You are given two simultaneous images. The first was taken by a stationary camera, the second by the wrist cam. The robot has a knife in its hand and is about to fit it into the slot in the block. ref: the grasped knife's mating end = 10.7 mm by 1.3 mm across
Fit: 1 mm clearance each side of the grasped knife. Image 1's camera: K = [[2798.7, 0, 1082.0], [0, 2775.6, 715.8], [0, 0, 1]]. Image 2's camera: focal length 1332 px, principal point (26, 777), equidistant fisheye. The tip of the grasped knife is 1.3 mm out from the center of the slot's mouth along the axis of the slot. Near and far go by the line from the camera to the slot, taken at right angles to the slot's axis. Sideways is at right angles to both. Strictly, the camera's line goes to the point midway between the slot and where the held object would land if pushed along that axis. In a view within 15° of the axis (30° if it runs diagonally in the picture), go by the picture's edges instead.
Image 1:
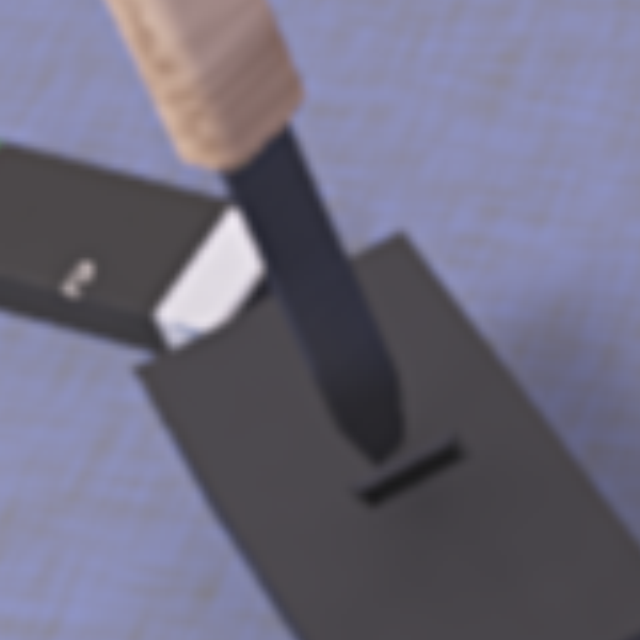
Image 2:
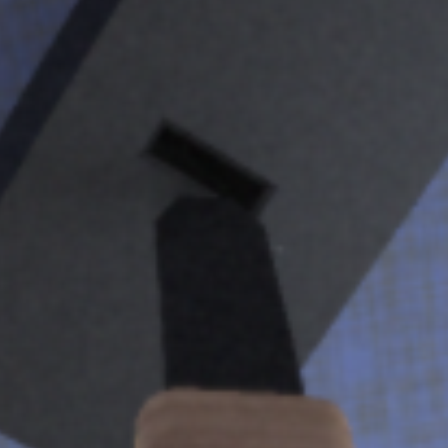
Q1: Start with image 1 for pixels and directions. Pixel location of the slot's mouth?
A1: (410, 470)
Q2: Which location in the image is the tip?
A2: (391, 453)
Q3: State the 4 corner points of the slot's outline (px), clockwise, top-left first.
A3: (356, 487), (451, 436), (463, 454), (368, 505)
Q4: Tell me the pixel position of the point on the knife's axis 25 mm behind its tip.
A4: (319, 291)
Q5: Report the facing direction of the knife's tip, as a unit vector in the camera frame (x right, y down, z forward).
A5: [0.15, 0.67, 0.73]
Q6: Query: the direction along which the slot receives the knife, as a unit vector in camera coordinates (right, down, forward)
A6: [0.07, 0.54, 0.84]
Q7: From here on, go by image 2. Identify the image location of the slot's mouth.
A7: (209, 171)
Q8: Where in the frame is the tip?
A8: (204, 199)
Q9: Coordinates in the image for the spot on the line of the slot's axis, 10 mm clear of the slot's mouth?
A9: (229, 193)
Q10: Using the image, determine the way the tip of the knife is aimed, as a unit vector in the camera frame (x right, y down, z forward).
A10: [0.06, -0.72, 0.69]
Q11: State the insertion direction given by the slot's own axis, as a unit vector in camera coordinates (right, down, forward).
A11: [-0.07, -0.61, 0.79]
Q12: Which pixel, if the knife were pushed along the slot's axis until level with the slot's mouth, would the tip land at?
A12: (202, 197)
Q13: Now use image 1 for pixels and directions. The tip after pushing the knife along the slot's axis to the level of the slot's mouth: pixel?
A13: (394, 460)
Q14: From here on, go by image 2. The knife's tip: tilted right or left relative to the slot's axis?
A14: right
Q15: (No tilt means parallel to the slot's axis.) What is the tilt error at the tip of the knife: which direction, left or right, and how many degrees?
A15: Right, 7°
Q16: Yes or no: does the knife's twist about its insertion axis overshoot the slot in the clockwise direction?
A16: No
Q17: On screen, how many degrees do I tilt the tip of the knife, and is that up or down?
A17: 8°, down
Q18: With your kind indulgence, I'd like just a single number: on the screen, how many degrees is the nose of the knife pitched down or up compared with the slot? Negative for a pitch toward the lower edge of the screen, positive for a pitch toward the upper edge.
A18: +8°
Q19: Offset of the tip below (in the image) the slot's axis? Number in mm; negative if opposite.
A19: 2.7
